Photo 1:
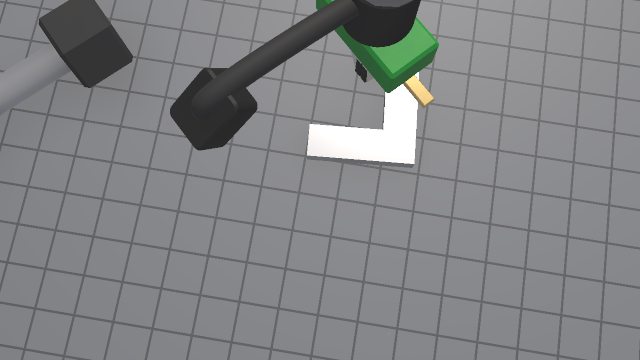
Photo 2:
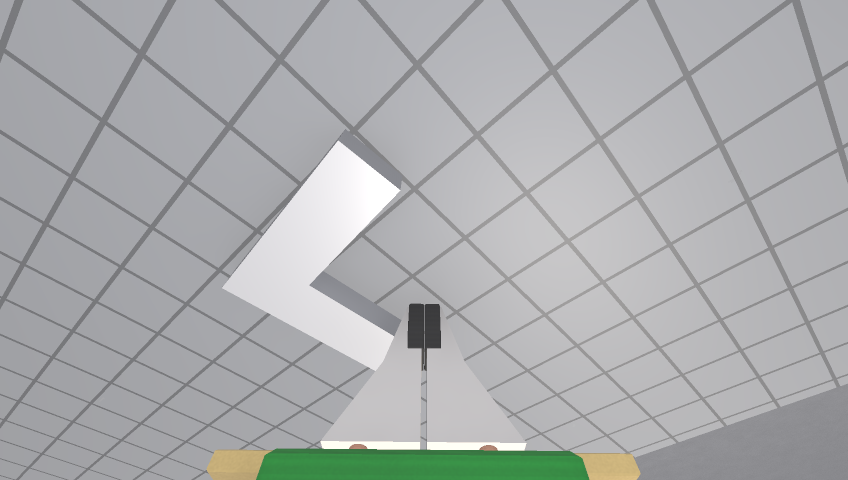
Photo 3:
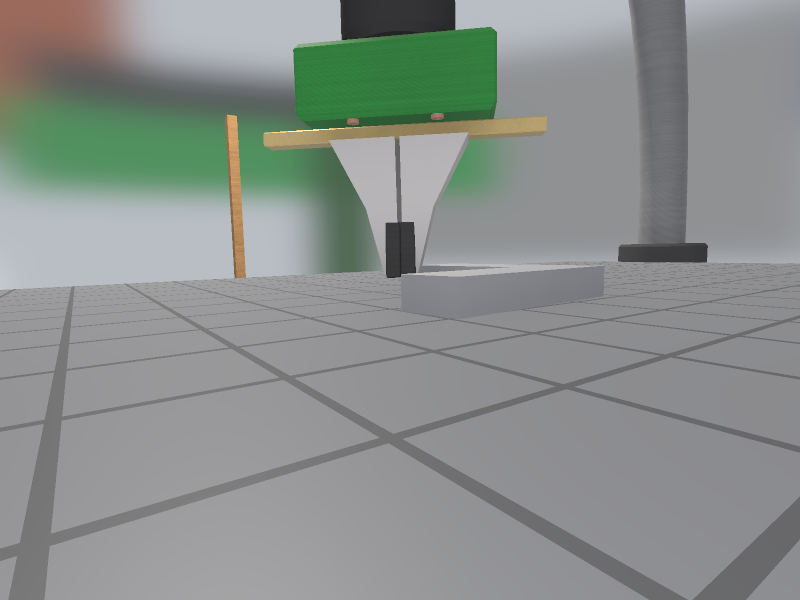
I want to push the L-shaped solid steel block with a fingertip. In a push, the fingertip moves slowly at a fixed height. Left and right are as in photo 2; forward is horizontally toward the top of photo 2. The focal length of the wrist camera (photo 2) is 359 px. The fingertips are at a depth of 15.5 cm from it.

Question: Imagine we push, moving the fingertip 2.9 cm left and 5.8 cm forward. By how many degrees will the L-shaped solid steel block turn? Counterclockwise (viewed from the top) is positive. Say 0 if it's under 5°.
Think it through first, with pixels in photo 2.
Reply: The push goes from (424, 314) to (338, 193).
In photo 2, it goes mostly up.
The center of mass is at (326, 275).
The push's line passes right of the center of mass.
Pushing up, right of the center of mass, turns it counterclockwise.
Answer: 22
